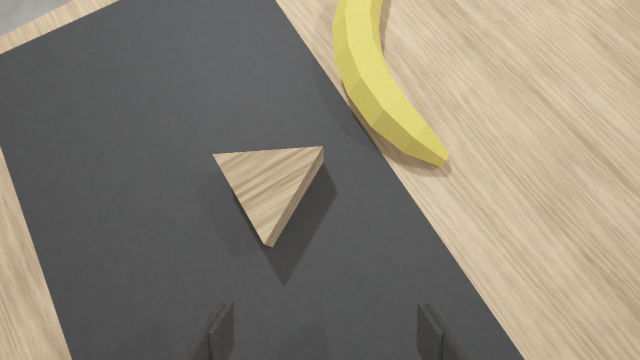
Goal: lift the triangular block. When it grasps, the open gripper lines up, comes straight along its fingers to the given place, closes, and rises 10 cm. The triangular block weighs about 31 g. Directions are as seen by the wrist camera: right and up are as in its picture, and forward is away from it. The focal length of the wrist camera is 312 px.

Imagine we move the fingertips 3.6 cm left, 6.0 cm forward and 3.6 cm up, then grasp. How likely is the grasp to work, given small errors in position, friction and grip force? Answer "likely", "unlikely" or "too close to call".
too close to call
